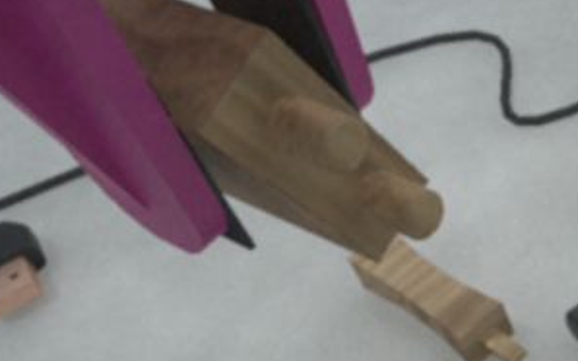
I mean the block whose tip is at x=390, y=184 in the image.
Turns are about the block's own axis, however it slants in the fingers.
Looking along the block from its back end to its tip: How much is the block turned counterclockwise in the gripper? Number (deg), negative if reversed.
-19
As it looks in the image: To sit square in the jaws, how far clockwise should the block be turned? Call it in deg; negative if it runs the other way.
19
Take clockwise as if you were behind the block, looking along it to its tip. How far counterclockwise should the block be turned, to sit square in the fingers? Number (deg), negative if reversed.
19
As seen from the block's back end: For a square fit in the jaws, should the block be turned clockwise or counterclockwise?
Counterclockwise
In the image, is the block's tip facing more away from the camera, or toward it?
Toward
